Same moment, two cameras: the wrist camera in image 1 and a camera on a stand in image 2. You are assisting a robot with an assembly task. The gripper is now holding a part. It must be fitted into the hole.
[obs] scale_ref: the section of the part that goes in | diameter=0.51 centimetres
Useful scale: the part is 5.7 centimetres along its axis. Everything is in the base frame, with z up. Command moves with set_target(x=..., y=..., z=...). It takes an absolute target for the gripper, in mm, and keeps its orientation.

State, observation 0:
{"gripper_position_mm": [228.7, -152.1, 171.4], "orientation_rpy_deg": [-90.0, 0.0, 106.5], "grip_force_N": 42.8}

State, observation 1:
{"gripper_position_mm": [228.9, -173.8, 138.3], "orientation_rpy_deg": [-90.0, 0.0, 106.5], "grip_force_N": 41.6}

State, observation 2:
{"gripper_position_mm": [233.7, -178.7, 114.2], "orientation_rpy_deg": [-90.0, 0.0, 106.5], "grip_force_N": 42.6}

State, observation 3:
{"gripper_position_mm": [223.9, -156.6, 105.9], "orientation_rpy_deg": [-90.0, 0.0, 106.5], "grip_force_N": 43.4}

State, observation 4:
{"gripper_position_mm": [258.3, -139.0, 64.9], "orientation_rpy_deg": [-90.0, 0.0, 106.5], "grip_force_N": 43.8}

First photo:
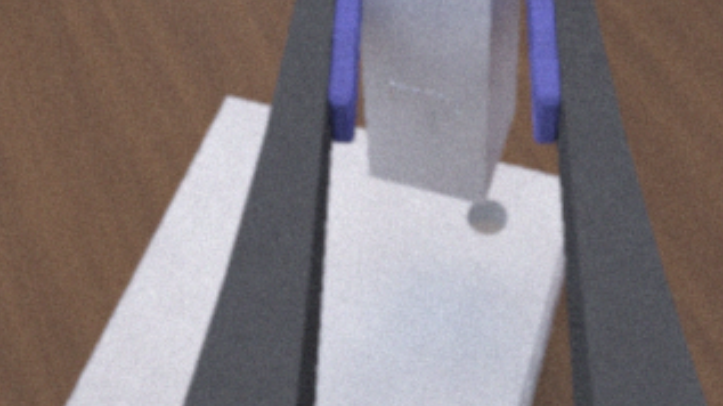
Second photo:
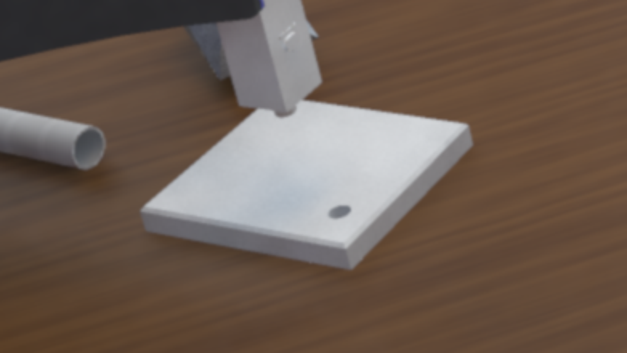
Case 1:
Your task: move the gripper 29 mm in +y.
set_target(x=258.3, y=-110.0, z=64.9)
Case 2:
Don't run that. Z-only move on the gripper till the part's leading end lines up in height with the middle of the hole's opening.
set_target(x=258.3, y=-139.0, z=41.3)
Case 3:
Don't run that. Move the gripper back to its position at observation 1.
set_target(x=228.9, y=-173.8, z=138.3)
